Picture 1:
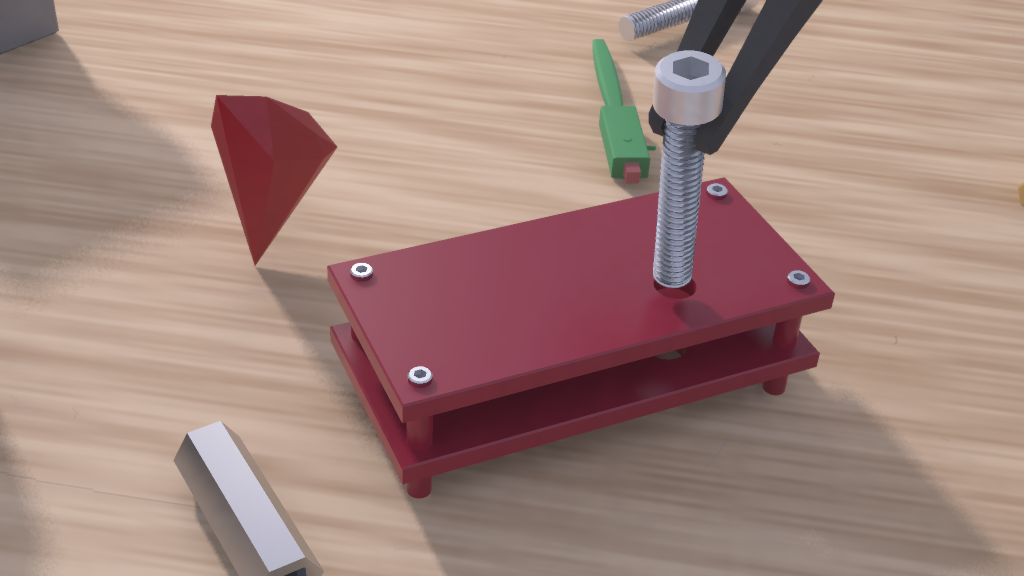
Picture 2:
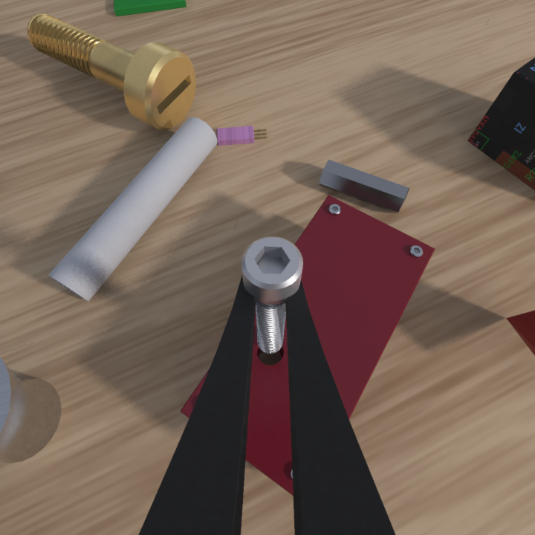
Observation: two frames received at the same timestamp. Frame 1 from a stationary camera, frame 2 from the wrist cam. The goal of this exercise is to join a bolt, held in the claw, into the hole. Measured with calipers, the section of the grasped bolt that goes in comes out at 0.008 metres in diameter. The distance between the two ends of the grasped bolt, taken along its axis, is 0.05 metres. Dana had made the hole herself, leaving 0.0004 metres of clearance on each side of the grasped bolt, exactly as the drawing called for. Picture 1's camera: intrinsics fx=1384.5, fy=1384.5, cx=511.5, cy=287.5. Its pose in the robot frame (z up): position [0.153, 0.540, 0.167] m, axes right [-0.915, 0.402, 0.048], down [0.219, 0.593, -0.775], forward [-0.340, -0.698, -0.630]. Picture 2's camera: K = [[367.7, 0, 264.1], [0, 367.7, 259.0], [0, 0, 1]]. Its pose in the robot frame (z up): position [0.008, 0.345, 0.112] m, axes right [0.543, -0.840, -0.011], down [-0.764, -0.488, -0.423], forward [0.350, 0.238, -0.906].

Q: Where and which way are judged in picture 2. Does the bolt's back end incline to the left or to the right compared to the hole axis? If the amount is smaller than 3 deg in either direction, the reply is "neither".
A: neither
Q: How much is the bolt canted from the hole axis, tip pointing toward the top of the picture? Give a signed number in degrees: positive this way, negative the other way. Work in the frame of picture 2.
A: -6
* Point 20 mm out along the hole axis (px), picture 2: (270, 336)
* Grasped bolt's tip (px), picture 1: (672, 275)
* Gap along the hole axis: 4 mm
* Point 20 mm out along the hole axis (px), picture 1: (687, 204)
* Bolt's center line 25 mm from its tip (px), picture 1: (680, 178)
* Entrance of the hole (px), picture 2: (270, 351)
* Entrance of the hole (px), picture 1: (675, 285)
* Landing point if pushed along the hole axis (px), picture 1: (670, 290)
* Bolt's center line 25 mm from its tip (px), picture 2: (270, 310)
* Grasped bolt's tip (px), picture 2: (270, 342)
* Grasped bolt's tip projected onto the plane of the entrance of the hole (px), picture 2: (270, 344)
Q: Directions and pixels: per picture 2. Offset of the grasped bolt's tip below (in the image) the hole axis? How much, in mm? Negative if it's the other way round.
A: -2
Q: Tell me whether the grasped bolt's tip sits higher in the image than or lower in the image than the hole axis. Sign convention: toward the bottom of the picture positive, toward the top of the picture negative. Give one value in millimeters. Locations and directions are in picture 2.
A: -2
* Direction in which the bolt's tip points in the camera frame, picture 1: [0.02, 0.72, 0.69]
